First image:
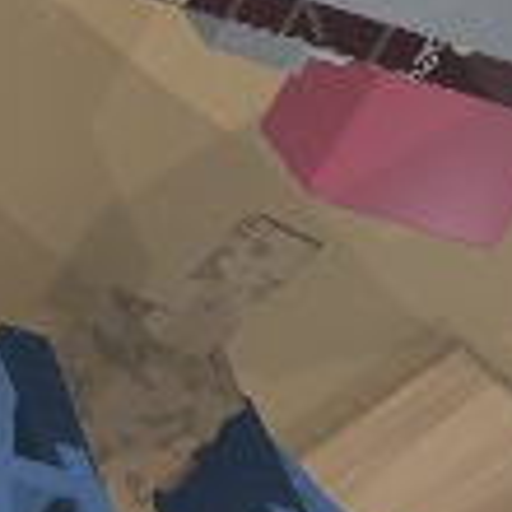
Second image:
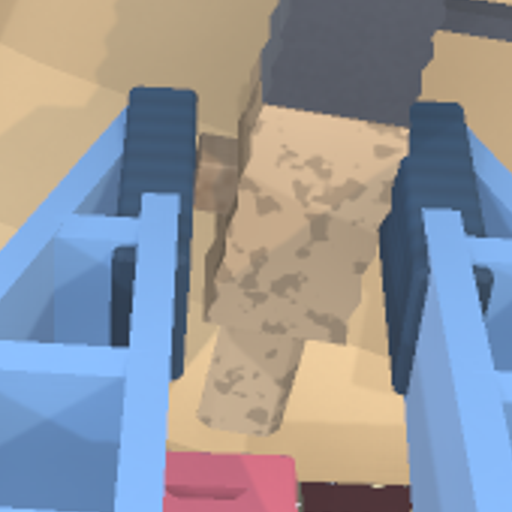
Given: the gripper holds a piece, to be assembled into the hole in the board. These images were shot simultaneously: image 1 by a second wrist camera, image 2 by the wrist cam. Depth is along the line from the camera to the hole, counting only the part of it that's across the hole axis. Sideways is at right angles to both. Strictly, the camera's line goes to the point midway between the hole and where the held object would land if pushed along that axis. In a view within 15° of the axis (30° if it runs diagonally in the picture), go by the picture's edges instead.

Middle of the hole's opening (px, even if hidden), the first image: [370, 188]
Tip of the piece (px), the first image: [290, 231]
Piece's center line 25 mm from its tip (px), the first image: [105, 415]
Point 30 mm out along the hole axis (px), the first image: [196, 458]
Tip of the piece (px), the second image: [237, 428]
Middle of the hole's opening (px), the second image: [204, 492]
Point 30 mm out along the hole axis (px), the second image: [216, 248]
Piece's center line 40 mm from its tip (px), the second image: [347, 40]
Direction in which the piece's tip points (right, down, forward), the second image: [-0.14, 0.79, 0.60]
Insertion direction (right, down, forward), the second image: [0.03, 0.74, 0.68]
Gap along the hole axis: 6.8 mm
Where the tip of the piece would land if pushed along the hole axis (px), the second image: [234, 477]
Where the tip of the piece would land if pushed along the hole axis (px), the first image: [331, 166]
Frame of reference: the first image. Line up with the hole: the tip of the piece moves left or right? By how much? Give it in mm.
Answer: Right, 3.3 mm
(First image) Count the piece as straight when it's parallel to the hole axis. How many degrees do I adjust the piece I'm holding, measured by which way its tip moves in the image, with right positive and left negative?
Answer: -11.1°
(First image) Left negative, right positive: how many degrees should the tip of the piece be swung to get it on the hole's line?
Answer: -11.1°
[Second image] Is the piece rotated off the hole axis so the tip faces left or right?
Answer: Left
